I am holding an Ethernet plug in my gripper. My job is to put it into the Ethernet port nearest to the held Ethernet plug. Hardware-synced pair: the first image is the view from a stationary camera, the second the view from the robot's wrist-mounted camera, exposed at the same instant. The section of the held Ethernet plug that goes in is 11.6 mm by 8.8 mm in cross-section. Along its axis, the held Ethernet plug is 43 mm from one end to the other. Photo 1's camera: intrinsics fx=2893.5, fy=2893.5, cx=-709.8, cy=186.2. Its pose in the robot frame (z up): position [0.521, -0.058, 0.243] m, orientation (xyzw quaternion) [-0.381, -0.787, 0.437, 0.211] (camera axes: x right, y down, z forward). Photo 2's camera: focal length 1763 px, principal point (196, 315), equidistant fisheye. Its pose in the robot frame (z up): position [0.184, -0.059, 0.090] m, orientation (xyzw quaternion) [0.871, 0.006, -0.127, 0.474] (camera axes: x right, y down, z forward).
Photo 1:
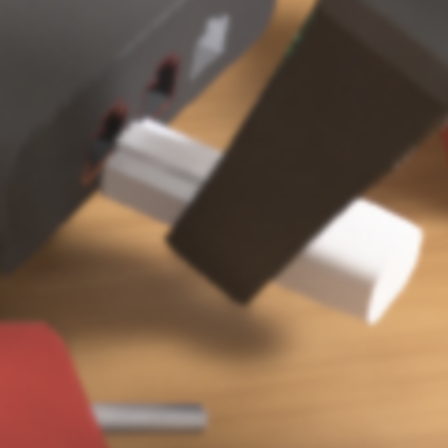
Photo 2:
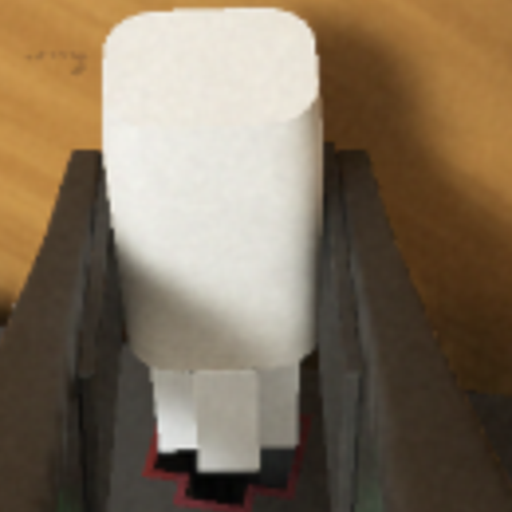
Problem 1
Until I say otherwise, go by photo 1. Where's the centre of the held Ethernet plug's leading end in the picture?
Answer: (122, 157)
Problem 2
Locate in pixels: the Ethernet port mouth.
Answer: (106, 143)
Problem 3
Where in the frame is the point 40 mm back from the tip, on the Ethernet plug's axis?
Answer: (376, 268)
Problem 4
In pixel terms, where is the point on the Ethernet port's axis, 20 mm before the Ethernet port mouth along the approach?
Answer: (234, 187)
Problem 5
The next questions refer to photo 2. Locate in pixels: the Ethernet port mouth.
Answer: (227, 446)
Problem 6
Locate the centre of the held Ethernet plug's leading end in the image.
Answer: (228, 416)
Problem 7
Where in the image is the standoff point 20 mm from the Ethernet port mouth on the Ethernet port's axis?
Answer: (202, 319)
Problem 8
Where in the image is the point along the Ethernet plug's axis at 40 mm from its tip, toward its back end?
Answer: (211, 95)
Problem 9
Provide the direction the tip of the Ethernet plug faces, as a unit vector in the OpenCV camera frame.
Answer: [0.04, 0.59, 0.81]
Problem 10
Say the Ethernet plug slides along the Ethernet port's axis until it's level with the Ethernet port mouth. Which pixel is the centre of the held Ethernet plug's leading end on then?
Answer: (231, 433)
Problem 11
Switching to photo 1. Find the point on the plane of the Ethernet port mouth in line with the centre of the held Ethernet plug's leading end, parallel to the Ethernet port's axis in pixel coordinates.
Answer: (104, 151)
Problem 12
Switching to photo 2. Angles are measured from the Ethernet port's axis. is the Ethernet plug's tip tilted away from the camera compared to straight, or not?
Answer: no
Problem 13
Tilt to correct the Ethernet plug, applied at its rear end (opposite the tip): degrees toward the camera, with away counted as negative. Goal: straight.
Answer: 1.8°
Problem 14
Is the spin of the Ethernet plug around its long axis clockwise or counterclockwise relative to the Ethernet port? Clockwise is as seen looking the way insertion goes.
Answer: counterclockwise
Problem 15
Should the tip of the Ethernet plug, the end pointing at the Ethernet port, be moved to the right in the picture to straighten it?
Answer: Yes
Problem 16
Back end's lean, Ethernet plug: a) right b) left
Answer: a
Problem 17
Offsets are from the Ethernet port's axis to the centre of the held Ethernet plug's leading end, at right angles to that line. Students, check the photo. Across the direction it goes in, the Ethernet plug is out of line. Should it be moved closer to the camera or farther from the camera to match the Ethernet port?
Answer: Closer
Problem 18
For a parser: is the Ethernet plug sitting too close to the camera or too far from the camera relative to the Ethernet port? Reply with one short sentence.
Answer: It is too far from the camera.
